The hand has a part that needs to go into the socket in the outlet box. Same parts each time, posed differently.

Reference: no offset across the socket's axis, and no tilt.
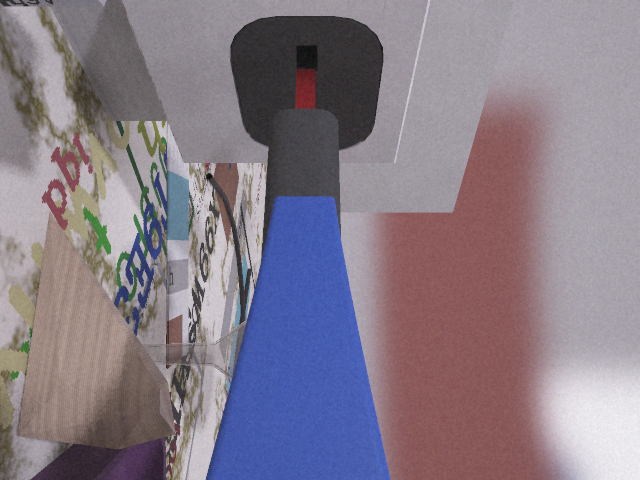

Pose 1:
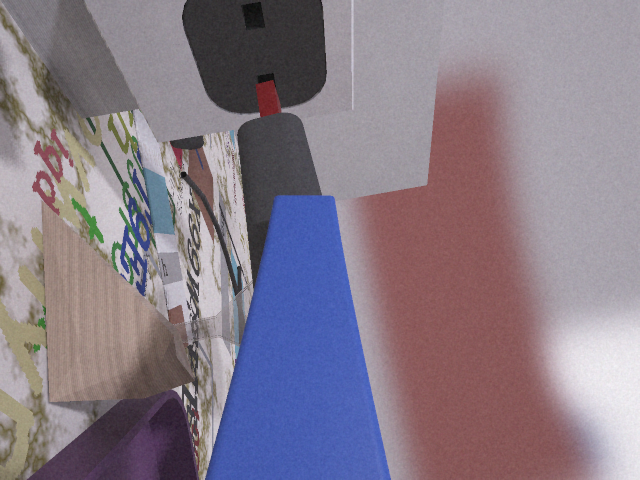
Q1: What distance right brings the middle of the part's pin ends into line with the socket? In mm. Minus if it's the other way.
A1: -1.5

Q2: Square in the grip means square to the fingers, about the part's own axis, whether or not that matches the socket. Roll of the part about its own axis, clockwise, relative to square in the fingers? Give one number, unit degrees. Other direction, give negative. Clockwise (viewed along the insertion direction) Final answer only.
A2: -9

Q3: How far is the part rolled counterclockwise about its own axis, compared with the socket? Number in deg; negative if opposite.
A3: 6

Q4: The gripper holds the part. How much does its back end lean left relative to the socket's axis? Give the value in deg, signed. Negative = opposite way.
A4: 0

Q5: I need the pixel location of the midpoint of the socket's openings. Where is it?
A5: (260, 52)

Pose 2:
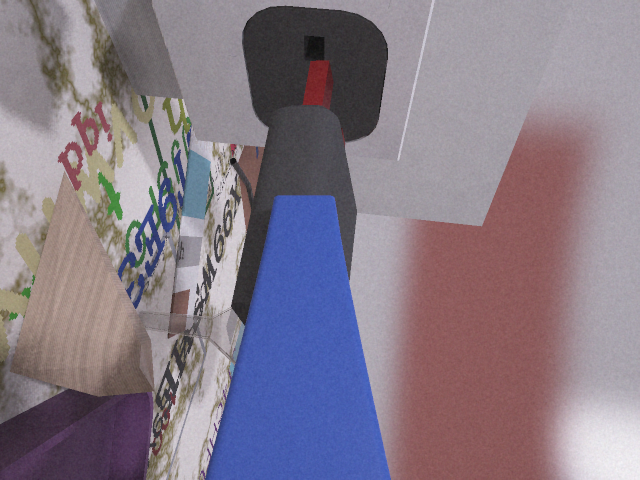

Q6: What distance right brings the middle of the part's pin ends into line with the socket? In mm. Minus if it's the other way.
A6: -4.5

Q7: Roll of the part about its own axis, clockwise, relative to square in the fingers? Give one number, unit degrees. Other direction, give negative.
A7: -9

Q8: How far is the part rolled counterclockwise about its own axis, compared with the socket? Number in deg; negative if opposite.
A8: 9

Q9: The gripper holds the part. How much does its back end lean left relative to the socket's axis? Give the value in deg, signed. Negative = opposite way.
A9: 0

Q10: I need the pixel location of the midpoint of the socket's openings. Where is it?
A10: (314, 84)

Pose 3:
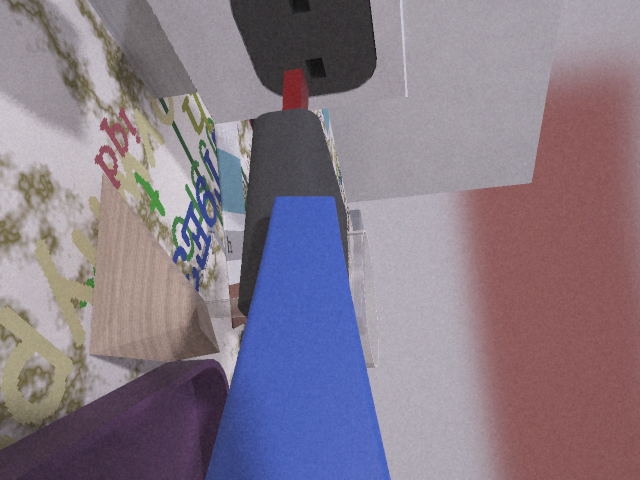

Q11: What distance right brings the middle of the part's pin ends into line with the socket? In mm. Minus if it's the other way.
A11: -0.3

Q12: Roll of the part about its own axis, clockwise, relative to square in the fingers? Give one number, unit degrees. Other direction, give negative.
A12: -11

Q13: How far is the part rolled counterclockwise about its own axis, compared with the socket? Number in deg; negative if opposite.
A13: 0

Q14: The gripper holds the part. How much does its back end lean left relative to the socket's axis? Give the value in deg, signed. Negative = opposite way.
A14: 0

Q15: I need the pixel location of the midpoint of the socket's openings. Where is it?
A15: (307, 36)

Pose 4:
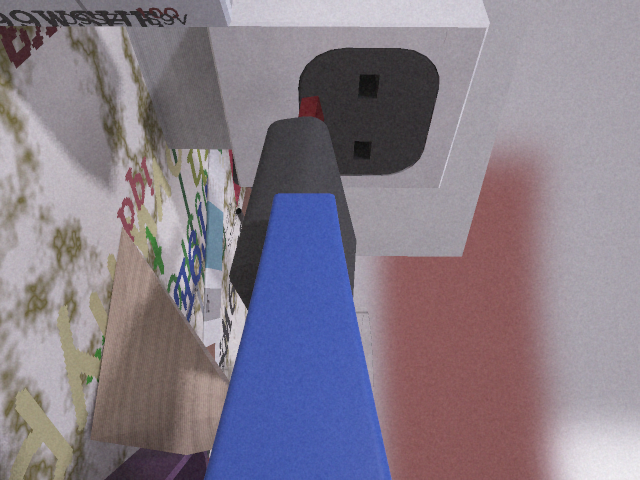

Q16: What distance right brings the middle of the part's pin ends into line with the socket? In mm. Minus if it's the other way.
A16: 11.1

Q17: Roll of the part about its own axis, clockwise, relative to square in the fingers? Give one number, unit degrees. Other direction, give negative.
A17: -14

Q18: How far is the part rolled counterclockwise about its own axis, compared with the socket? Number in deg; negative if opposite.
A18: 13

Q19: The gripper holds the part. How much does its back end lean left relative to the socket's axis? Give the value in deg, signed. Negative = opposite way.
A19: 4

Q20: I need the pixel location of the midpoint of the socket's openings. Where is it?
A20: (365, 120)

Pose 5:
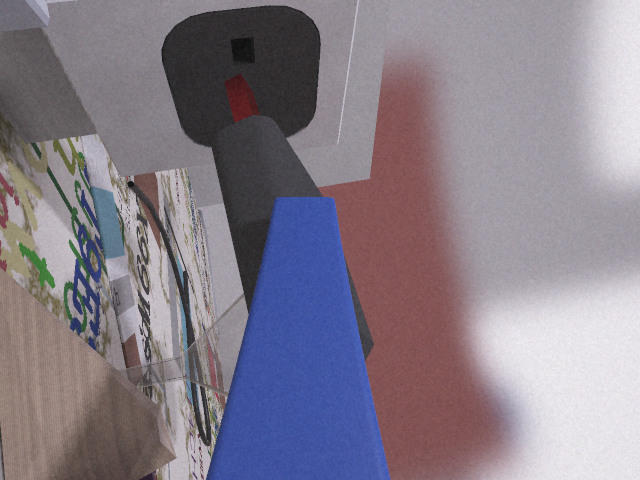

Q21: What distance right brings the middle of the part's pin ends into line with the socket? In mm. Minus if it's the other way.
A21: -1.3

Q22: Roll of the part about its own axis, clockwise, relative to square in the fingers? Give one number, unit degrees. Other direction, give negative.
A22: -18

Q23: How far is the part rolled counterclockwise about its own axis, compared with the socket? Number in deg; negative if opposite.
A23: 21

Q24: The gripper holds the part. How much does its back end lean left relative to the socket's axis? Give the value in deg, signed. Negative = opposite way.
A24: -2

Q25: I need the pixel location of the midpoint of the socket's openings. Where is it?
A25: (247, 88)

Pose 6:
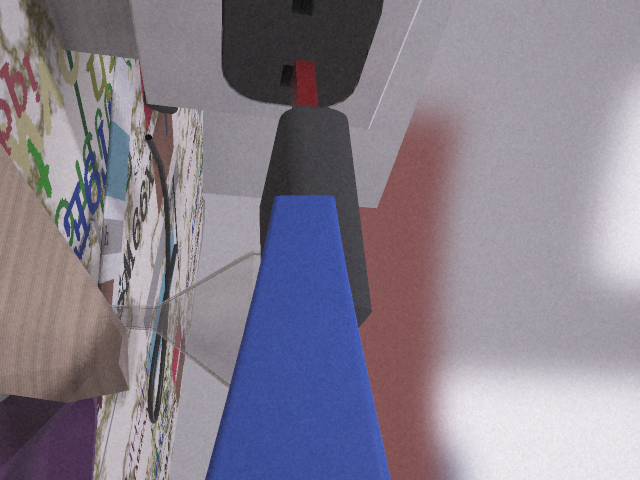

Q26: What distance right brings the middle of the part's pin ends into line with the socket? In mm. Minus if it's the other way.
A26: 0.8

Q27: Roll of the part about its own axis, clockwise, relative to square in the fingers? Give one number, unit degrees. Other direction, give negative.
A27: 12

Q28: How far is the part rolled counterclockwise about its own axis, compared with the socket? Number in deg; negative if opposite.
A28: -2

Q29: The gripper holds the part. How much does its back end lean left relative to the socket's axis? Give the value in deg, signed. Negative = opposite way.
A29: -4

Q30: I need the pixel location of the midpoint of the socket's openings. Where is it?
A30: (297, 41)

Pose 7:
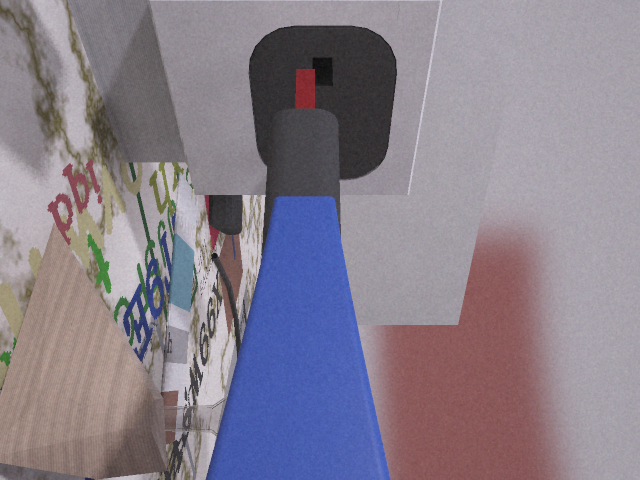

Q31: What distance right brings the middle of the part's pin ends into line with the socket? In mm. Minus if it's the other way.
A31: 3.7

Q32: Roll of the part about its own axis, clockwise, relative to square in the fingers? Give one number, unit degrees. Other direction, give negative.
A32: 0

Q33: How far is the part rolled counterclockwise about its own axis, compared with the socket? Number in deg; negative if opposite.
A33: 0

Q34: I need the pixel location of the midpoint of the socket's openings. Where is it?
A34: (322, 113)
